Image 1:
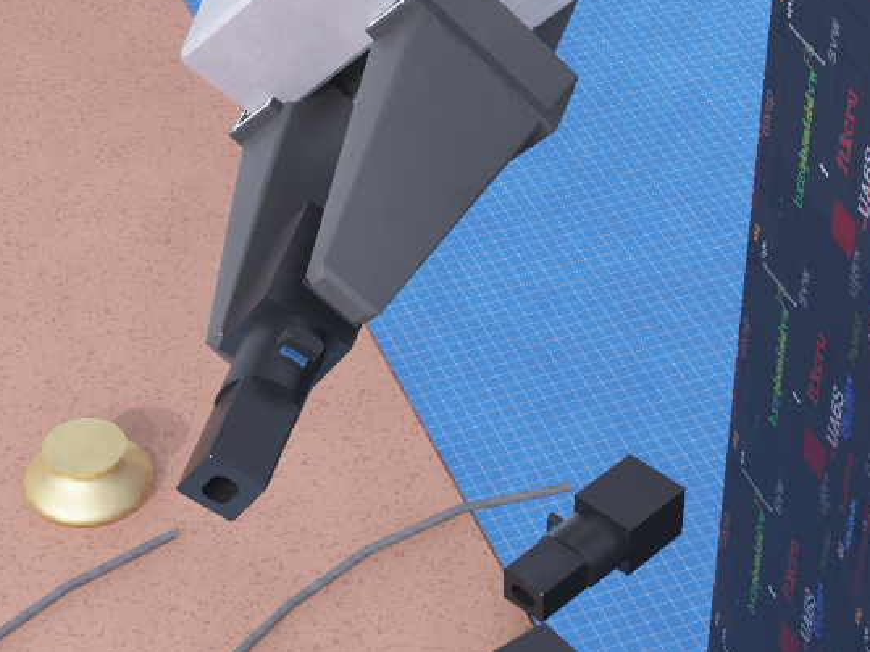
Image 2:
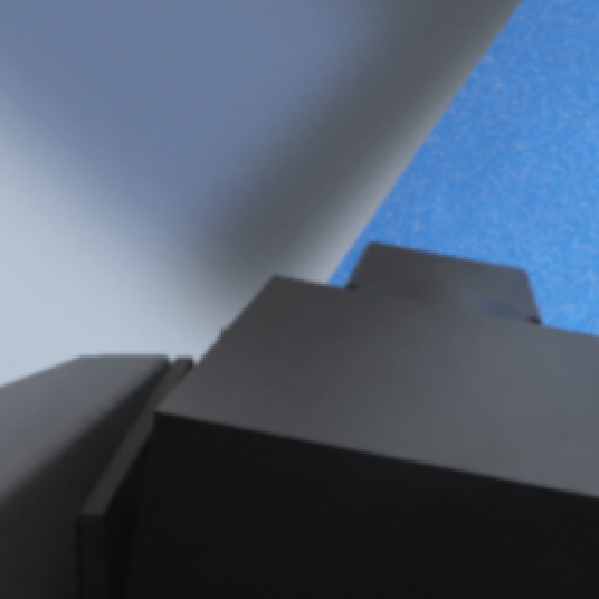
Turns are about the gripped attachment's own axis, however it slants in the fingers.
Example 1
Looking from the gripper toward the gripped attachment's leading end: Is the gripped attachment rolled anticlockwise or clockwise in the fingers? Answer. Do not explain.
Clockwise
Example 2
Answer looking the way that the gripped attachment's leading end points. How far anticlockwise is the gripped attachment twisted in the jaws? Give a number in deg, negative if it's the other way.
-10.8
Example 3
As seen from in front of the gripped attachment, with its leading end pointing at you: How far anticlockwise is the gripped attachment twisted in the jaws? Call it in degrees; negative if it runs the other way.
10.8
